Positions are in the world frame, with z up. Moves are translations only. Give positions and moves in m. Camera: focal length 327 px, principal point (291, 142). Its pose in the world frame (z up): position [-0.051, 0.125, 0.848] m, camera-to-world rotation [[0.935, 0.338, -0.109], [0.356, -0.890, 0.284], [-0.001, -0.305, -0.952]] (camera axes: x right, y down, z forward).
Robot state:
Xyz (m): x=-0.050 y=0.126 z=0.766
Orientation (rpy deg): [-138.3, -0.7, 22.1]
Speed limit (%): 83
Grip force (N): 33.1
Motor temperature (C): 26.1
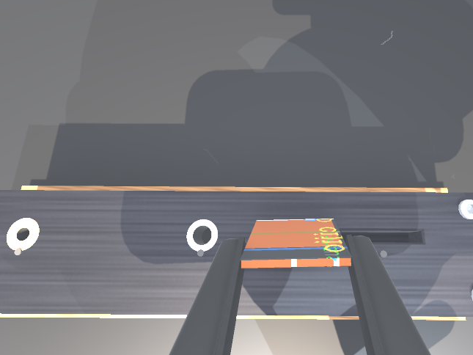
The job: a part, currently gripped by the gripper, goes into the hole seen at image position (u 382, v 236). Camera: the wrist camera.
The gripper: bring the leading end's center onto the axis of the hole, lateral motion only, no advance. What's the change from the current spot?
x=0.027 y=0.006 z=0.000
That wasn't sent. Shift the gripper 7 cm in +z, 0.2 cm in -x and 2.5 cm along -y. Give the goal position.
x=-0.052 y=0.101 z=0.836
